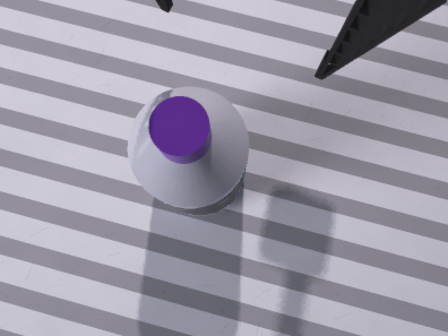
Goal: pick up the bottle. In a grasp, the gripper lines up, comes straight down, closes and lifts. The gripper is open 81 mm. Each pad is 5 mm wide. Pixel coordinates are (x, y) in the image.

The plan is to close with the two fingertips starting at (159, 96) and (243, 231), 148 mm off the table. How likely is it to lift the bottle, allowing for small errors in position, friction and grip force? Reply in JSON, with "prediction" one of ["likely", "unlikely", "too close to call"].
{"prediction": "likely"}
